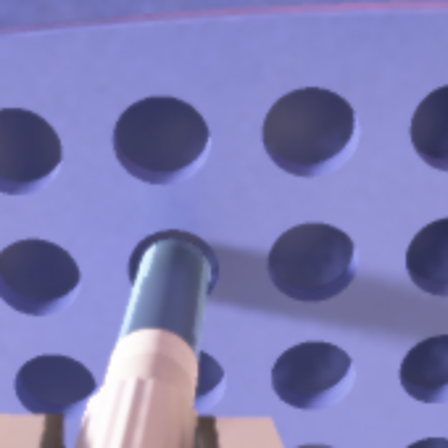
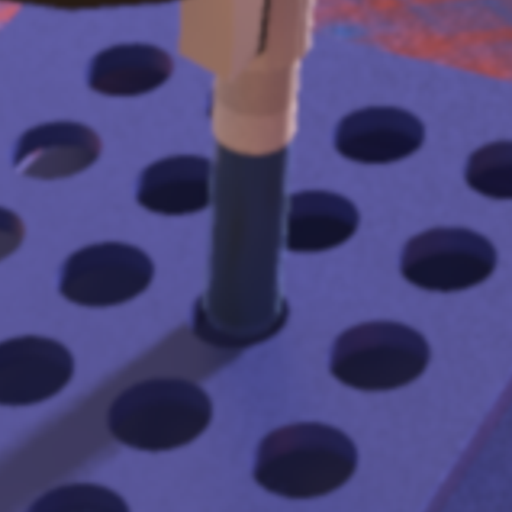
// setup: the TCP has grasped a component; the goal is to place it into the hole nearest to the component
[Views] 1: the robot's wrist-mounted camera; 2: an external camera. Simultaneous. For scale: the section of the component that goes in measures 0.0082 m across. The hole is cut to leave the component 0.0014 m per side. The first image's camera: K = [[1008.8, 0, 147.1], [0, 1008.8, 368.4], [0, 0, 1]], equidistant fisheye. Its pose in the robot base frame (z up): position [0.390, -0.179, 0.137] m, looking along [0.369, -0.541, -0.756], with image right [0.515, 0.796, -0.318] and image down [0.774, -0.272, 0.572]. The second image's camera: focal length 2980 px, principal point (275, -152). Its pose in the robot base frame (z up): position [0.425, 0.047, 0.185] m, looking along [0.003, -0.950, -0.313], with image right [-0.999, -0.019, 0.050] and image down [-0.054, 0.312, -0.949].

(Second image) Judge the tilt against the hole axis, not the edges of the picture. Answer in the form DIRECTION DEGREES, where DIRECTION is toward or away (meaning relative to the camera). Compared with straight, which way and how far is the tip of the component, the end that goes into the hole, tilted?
away 2
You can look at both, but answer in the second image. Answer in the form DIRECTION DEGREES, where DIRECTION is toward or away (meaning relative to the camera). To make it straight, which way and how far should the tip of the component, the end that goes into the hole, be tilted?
toward 2
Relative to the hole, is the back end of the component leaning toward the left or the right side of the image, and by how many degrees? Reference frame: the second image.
Toward the right side, 8 degrees
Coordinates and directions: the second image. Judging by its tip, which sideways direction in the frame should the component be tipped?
Right
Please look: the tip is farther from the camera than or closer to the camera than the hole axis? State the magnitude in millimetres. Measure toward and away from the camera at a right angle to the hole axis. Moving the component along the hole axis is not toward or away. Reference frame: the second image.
0.6 mm closer
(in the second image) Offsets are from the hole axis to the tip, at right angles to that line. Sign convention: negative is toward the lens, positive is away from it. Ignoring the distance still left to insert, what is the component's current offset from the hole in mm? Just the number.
-0.6
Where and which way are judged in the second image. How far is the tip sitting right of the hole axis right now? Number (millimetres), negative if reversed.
0.3
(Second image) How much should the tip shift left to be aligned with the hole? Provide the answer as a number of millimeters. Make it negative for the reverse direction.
0.3
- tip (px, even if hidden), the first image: (175, 268)
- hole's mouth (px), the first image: (173, 270)
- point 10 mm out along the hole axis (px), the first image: (170, 314)
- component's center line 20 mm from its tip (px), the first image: (159, 344)
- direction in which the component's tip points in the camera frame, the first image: [0.11, -0.47, 0.87]
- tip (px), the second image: (241, 312)
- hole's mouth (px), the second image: (238, 313)
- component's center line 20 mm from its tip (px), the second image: (250, 166)
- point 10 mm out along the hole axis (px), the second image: (229, 241)
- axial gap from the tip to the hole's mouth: 0.7 mm
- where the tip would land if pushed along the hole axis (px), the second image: (241, 317)
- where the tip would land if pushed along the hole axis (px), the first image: (175, 265)
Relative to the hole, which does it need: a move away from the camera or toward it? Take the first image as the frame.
away
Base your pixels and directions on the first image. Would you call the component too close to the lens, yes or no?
Yes
